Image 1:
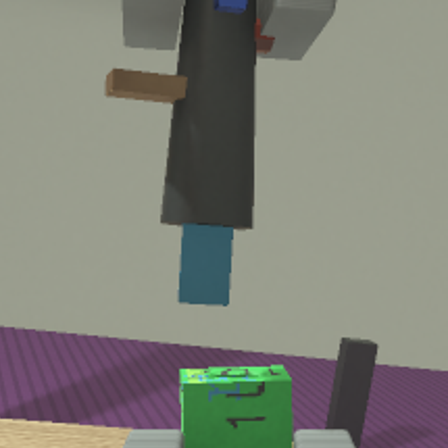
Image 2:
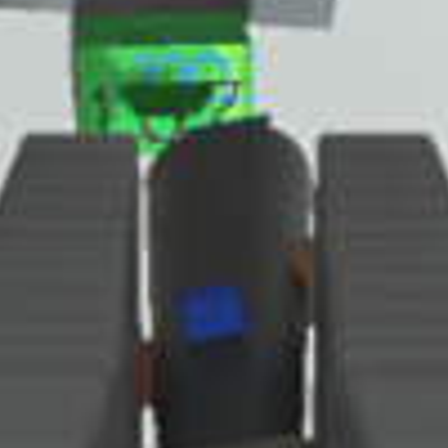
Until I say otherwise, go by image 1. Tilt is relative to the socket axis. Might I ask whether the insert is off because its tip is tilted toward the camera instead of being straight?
Yes
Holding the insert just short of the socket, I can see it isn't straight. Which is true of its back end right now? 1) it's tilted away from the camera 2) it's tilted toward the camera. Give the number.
1
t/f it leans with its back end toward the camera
false
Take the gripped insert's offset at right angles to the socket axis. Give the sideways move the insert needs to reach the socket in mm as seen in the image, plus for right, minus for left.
+3.4 mm
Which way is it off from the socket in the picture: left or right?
Left
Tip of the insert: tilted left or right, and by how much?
Left by 5°
